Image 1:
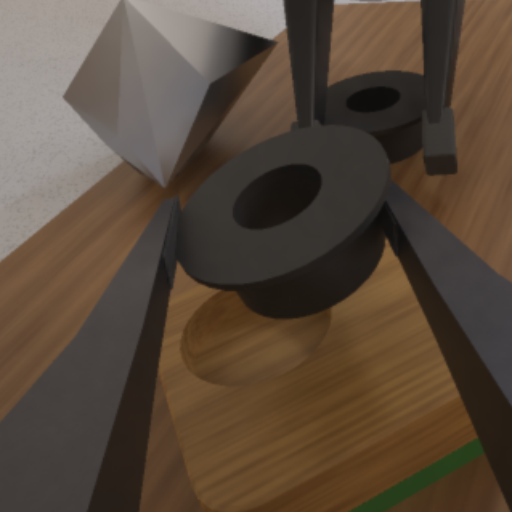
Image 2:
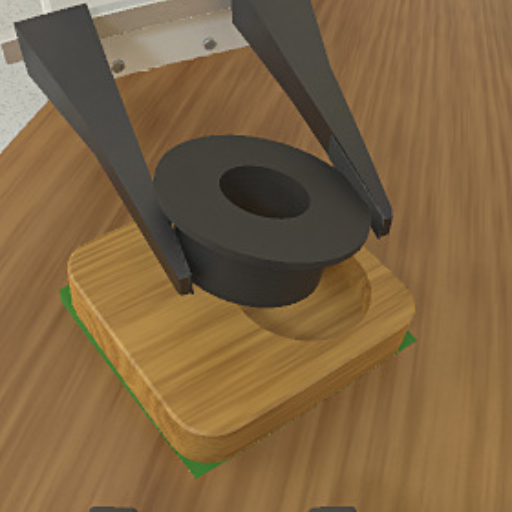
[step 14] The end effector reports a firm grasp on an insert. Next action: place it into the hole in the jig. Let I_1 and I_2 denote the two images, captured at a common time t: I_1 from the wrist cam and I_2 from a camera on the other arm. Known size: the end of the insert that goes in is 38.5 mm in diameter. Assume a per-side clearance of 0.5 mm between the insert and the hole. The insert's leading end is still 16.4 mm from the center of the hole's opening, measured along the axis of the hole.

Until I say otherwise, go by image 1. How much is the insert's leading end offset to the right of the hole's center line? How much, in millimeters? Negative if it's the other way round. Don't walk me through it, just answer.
+17.6

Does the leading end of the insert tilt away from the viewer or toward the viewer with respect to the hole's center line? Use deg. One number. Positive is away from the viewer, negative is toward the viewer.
+4

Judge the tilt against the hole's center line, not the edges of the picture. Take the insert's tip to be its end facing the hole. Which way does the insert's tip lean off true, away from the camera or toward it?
Away

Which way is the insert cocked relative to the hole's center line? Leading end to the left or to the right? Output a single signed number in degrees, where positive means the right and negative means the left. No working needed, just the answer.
+10

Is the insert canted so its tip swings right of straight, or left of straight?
Right
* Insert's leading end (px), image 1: (308, 254)
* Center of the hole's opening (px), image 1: (255, 324)
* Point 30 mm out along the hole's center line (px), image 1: (221, 226)
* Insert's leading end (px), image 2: (247, 254)
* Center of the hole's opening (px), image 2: (301, 283)
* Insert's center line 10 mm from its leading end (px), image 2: (256, 222)
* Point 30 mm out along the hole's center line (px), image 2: (320, 202)
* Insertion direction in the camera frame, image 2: [-0.04, 0.63, 0.78]
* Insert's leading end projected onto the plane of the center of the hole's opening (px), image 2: (241, 296)
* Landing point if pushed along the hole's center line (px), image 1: (323, 306)

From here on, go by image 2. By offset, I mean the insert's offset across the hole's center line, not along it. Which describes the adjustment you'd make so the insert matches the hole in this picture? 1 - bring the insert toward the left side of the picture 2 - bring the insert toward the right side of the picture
2

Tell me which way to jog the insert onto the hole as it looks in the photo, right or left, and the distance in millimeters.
Right, 15.3 millimeters
